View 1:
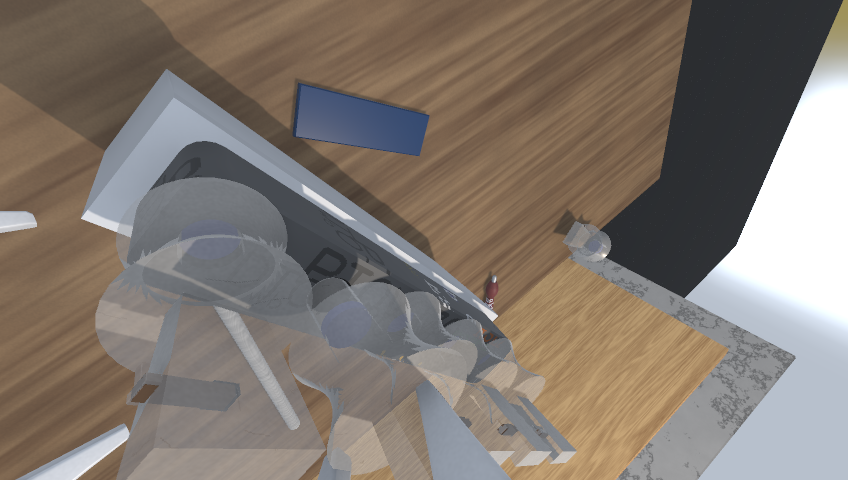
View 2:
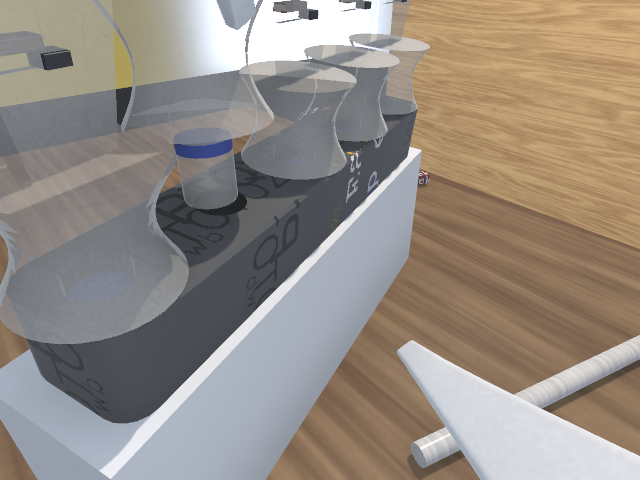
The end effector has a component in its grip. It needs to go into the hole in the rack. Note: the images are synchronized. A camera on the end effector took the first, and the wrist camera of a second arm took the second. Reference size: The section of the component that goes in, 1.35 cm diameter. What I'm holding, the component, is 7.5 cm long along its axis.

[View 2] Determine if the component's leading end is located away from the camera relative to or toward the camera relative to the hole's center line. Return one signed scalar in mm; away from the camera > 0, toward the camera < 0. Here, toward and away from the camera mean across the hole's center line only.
-2
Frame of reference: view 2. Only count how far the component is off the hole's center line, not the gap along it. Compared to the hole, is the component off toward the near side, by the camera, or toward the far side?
Toward the near side, 2 mm.
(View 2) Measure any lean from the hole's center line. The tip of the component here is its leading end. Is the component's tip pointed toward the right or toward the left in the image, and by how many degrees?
Toward the right, 4°
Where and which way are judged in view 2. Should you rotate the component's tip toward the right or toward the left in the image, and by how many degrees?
Toward the left, 4°
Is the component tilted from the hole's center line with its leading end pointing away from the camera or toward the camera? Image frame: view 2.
toward
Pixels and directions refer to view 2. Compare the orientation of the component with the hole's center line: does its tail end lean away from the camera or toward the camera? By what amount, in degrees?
away, 4°
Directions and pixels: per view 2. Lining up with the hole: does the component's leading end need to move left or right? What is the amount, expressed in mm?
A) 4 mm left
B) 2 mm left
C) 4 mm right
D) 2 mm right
D
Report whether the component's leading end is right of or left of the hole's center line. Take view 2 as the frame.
left
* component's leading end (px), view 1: (327, 295)
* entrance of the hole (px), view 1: (330, 295)
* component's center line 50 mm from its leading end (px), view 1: (416, 429)
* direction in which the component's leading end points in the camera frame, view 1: [-0.55, -0.45, 0.70]
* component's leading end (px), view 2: (211, 197)
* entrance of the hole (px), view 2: (220, 201)
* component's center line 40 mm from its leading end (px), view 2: (185, 24)
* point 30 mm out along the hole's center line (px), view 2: (214, 85)
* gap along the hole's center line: 2 mm
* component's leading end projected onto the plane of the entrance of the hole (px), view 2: (212, 205)
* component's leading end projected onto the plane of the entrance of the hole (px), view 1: (325, 291)
